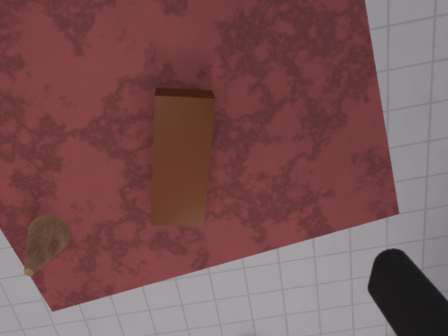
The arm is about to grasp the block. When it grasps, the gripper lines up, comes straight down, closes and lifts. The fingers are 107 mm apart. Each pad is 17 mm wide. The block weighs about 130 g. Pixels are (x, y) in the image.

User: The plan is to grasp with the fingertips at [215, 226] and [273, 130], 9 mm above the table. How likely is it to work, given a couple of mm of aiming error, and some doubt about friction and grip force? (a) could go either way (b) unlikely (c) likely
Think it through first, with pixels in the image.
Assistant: Way in: clear.
Between the pads: nothing. They close 7 mm to the side of it.
Answer: b
